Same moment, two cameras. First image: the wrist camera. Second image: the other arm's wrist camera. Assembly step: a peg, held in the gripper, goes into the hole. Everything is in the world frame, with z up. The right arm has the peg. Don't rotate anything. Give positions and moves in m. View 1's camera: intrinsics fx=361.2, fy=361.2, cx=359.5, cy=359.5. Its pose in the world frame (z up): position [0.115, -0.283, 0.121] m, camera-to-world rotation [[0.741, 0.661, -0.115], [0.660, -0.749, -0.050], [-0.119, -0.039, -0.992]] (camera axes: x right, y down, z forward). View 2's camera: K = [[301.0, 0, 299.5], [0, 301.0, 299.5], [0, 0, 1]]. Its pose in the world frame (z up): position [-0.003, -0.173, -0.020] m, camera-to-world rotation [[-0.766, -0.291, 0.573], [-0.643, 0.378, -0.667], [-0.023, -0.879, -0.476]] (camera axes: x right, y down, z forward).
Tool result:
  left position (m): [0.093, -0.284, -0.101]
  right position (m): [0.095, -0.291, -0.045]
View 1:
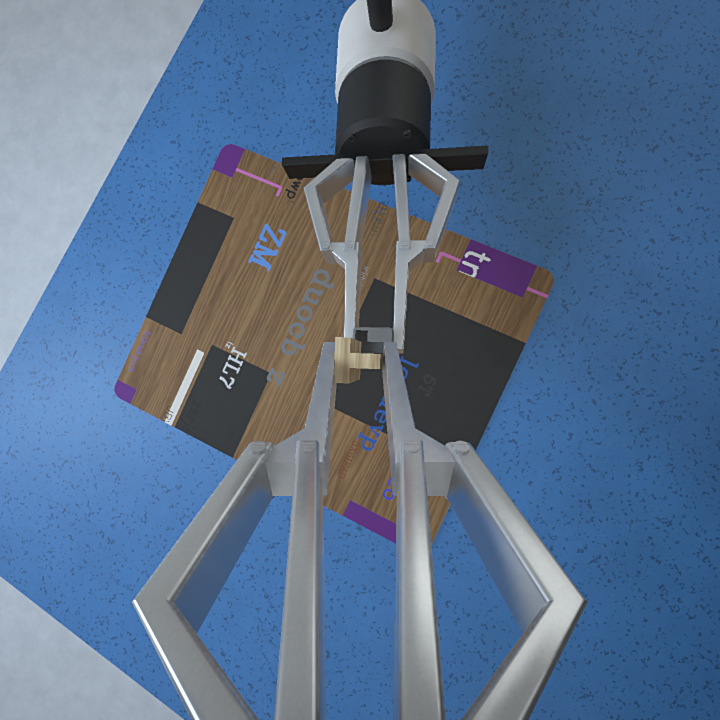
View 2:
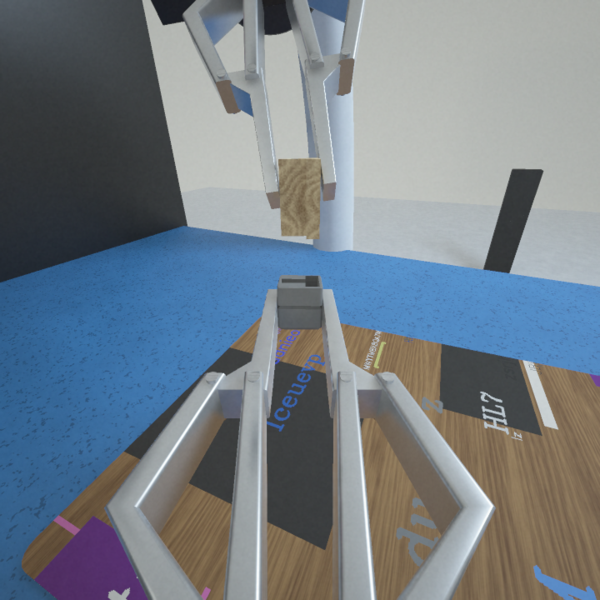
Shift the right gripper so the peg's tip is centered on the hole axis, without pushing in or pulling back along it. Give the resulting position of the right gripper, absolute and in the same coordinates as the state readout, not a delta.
[0.092, -0.287, -0.044]
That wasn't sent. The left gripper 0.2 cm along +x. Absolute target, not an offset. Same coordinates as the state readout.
[0.095, -0.284, -0.101]
